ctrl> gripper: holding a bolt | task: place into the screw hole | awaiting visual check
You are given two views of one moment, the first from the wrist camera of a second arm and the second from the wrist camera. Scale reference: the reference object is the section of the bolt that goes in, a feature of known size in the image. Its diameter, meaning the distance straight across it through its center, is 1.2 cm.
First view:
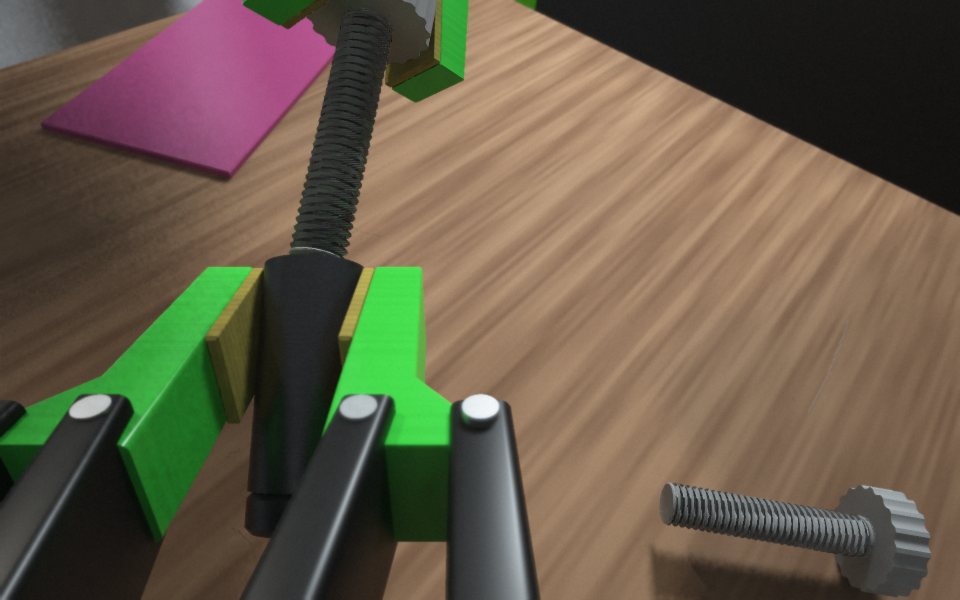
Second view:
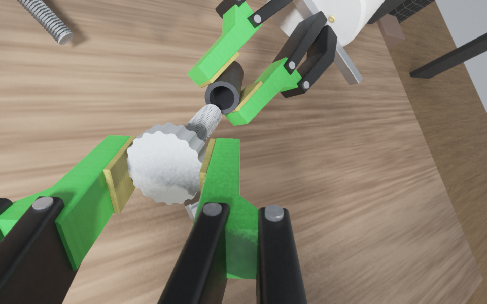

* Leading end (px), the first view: [316, 260]
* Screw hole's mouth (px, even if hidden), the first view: [316, 268]
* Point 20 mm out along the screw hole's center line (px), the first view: [321, 170]
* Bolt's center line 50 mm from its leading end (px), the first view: [362, 50]
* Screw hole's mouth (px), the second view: [221, 98]
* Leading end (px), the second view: [211, 114]
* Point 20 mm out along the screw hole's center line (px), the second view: [217, 112]
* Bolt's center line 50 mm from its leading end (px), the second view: [179, 151]
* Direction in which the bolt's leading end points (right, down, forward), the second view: [0.16, -0.41, 0.90]
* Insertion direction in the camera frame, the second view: [0.05, -0.50, 0.86]
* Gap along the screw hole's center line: 4.3 mm
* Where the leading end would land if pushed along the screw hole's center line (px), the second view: [212, 111]
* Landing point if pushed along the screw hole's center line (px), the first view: [315, 280]
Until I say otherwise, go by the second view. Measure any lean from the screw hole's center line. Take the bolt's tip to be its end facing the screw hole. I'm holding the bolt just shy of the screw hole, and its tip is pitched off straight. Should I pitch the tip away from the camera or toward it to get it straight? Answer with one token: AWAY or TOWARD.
TOWARD
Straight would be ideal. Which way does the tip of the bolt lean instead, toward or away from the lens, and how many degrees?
Away from the lens, 3.4°
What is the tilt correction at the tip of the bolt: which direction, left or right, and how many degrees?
Left, 7.8°
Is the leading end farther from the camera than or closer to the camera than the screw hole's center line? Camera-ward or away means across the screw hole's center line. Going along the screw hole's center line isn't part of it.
Farther
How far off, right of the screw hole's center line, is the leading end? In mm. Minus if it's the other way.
-2.5
